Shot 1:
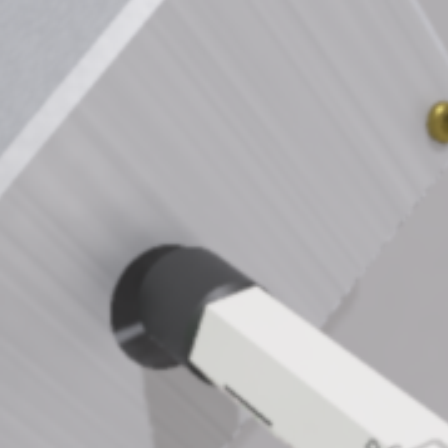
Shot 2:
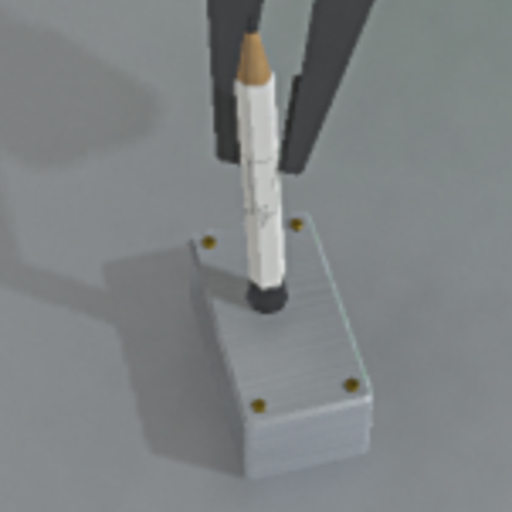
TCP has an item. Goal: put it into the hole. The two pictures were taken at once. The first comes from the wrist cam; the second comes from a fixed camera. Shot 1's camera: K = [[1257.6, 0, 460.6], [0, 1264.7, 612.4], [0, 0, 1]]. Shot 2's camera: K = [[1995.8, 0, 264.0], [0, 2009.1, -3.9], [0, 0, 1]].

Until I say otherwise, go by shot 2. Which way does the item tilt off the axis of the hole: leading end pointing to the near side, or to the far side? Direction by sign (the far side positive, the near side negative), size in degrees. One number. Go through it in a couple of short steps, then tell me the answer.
Leading end at (268, 300)
50 mm back along its center line: (261, 179)
If it were straight, that would be at (272, 192)
The difference has a component of 12.9 px to the far side
At about 2.92 px/mm, that's 12.9 / 2.92 = 4.4 mm
Its tail end leans asin(4.4 / 50) = 5° that way, so its leading end points to the near side
So: -5
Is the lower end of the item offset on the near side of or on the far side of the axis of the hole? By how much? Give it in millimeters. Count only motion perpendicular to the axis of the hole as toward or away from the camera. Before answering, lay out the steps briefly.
Shot 2: leading end at (268, 300), hole at (266, 296)
Shot 1: leading end at (181, 294), hole at (167, 308)
Let g be the gap along the axis, d the offset away from shot 2's camera, and s the offset to the right in shot 2
s ≈ 0.6 mm
In shot 2 it looks -1.1 mm out along the axis: 0.58 g + 0.82 d = -1.1
In shot 1 it looks 0.6 mm out along the axis: 0.56 g - 0.42 d - 0.71 s = 0.6
Solving: g = 0.5 mm, d = -1.7 mm
So: near side, 1.7 mm
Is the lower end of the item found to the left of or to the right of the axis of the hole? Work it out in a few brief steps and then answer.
Leading end at (268, 300), hole at (266, 296)
Gap along the axis ≈ 0.6 mm
Pushed straight in, it lands at (268, 301)
Its miss has a component of 2.1 px right
Scale that way ≈ 3.45 px/mm
Offset = 2.1 / 3.45 = 0.6 mm
So: right
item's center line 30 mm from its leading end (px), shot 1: (356, 431)
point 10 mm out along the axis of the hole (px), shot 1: (223, 338)
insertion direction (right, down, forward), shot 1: [-0.66, -0.43, 0.61]
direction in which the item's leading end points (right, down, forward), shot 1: [-0.61, -0.52, 0.59]
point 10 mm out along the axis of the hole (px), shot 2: (267, 275)
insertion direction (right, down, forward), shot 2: [-0.02, 0.69, 0.72]
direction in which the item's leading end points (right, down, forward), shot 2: [0.04, 0.75, 0.66]
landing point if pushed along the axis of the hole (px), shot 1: (178, 293)
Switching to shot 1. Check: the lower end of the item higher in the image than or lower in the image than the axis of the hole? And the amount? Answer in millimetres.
higher, 1.8 mm
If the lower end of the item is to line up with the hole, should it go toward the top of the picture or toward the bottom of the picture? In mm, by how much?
down, 1.8 mm
